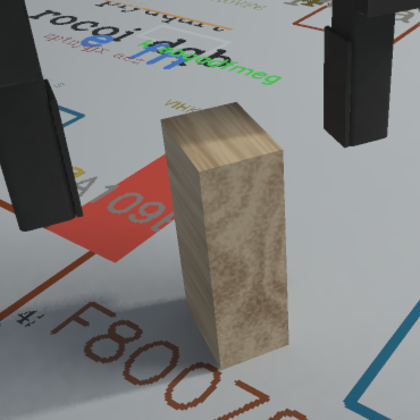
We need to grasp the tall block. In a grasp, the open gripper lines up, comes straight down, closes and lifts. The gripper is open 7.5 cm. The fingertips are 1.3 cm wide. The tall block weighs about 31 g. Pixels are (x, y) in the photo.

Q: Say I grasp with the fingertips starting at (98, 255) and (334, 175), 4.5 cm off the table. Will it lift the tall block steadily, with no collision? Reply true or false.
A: true
